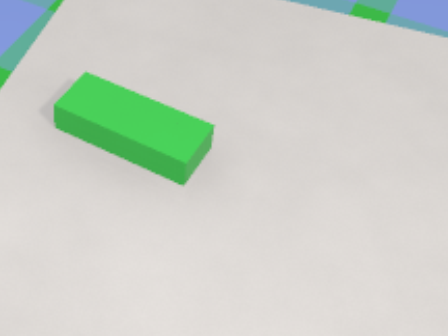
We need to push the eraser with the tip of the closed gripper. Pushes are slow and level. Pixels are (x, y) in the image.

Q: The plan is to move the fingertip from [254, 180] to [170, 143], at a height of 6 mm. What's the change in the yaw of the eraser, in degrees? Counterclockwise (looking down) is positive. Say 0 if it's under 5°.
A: 0
